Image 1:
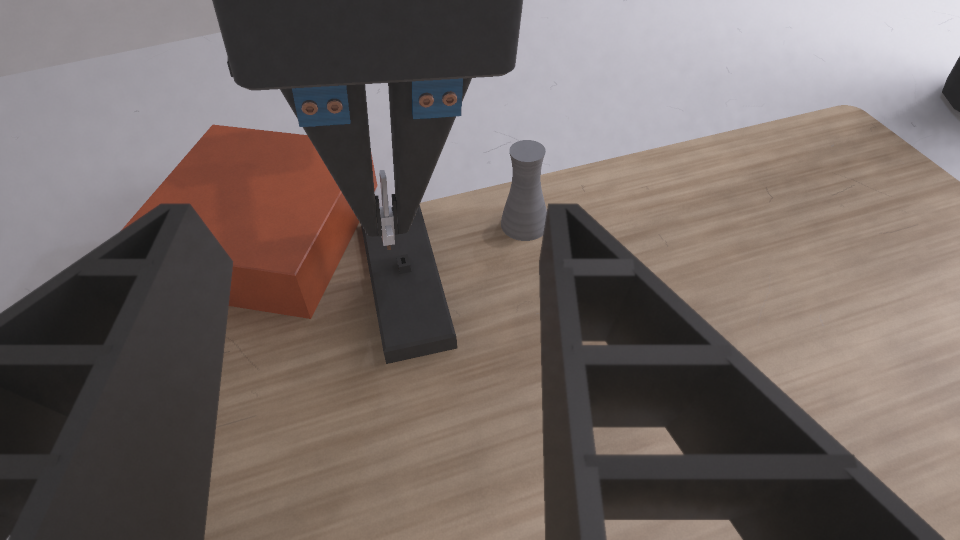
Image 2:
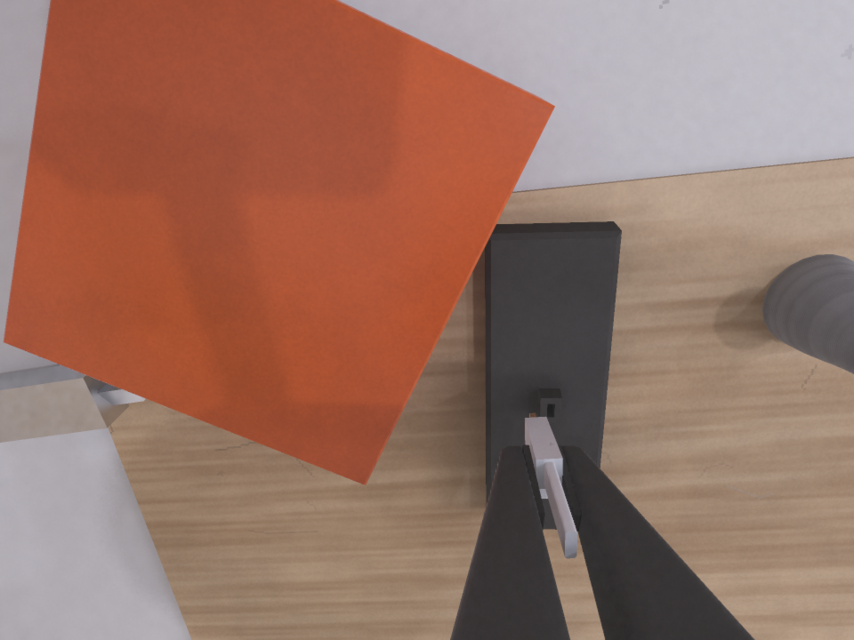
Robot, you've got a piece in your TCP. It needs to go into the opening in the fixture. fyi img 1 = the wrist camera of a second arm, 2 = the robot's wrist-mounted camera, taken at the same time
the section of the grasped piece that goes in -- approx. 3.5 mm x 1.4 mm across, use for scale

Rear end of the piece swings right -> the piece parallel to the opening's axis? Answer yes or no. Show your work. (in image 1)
Tip at (388, 247)
30 mm back along its center line: (384, 196)
If it were straight, that would be at (379, 198)
The difference has a component of 5.3 px right
At about 2.35 px/mm, that's 5.3 / 2.35 = 2.3 mm
Its rear end leans asin(2.3 / 30) = 4° that way, so its tip points left
Final answer: no
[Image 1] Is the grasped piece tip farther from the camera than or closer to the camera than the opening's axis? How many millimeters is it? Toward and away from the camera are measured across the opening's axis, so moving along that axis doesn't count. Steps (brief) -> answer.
Image 1: tip at (388, 247), opening at (403, 260)
Image 2: tip at (532, 418), opening at (550, 410)
Let g be the gap along the axis, d the offset away from image 1's camera, and s the offset to the right in image 1
s ≈ -5.6 mm
In image 1 it looks 7.1 mm out along the axis: 0.7 g + 0.72 d + 0.01 s = 7.1
In image 2 it looks 1.2 mm out along the axis: 0.55 g - 0.81 d + 0.21 s = 1.2
Solving: g = 7.8 mm, d = 2.4 mm
Final answer: 2.4 mm farther
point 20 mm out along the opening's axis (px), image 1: (398, 230)
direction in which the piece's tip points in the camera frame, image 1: [-0.05, 0.71, 0.70]
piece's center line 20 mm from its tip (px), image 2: (547, 469)
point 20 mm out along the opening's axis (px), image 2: (561, 458)
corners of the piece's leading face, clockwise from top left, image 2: (529, 413), (535, 412), (535, 424), (529, 425)
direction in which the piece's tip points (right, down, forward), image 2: [0.00, -0.38, 0.92]
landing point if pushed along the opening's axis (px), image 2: (529, 402)
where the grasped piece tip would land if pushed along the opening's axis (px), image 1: (390, 259)
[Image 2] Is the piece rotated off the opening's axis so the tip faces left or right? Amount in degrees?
4° left
